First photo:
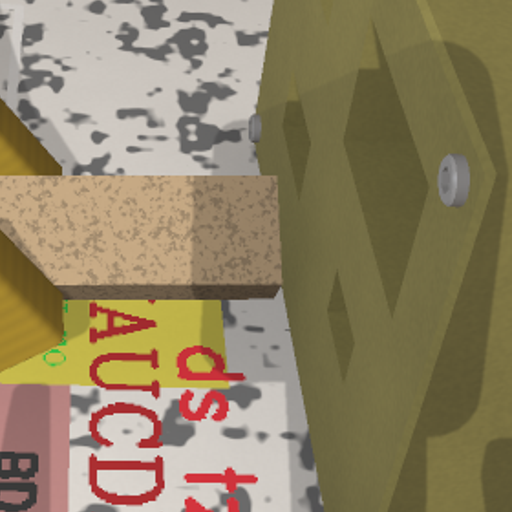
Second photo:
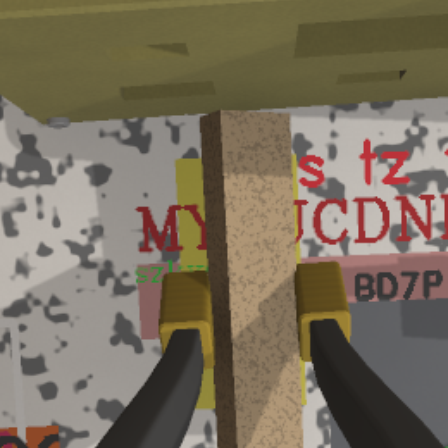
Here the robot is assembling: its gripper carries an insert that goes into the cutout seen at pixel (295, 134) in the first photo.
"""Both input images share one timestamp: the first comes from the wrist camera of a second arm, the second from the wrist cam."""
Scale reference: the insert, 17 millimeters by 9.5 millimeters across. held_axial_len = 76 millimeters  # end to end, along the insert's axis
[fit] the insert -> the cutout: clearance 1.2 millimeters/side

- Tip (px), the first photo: [275, 237]
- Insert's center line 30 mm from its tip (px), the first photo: [80, 238]
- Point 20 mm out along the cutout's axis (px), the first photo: [170, 131]
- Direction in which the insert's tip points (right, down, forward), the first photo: [1.00, 0.00, 0.05]
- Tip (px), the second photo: [244, 114]
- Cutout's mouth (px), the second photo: [167, 91]
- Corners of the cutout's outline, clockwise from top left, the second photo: [114, 87], [212, 80], [216, 94], [124, 100]
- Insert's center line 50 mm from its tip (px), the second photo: [255, 345]
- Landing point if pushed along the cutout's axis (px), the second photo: [243, 95]
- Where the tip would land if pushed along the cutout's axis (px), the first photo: [302, 238]
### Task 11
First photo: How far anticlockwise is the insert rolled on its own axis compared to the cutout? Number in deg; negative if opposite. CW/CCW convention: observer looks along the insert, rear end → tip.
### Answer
-30.7
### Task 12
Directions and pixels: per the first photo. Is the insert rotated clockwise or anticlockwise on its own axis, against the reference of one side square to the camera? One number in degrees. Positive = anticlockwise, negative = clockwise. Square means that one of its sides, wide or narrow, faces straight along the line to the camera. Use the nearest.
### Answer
+16.4
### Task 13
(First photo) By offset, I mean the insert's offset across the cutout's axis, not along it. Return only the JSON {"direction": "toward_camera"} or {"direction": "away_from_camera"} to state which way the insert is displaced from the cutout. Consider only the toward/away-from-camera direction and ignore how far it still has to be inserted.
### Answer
{"direction": "toward_camera"}
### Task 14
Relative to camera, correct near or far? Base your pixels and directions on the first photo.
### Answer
Far
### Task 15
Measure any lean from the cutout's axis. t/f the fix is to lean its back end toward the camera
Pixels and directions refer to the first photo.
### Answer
true
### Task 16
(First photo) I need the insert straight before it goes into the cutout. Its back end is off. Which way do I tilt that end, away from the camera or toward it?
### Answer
Toward the camera.
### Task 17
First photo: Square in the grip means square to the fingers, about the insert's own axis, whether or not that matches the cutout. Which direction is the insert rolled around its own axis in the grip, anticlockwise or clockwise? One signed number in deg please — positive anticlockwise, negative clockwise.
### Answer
-30.6
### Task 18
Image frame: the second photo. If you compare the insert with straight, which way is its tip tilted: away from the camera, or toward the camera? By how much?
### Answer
Toward the camera, 2.7 degrees
